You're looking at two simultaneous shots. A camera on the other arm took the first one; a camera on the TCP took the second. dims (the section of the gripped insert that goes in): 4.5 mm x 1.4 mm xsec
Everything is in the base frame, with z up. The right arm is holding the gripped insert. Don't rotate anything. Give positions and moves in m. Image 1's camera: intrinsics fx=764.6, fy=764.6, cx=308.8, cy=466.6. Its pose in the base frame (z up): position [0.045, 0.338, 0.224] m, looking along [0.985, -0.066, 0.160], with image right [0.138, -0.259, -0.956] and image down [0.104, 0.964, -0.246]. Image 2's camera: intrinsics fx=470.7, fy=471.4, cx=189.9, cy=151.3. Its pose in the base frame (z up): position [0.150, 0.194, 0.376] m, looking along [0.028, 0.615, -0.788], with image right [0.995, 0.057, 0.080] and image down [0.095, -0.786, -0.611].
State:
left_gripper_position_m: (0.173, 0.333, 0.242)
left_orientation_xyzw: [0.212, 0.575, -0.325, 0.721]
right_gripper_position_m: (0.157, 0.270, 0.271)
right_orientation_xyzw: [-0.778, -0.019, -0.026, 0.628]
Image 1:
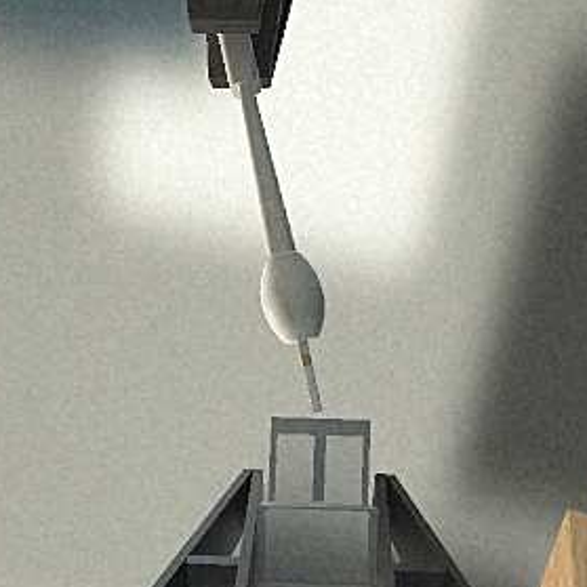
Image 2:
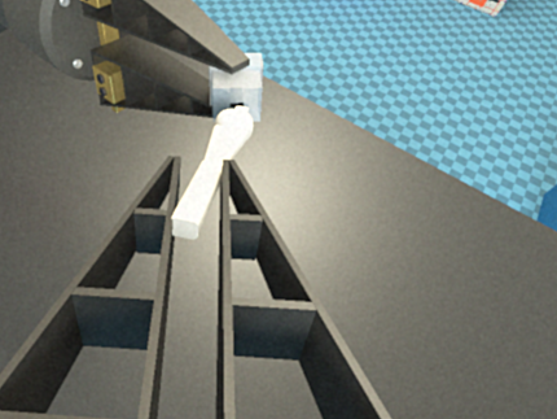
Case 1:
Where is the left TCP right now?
(0.173, 0.333, 0.242)
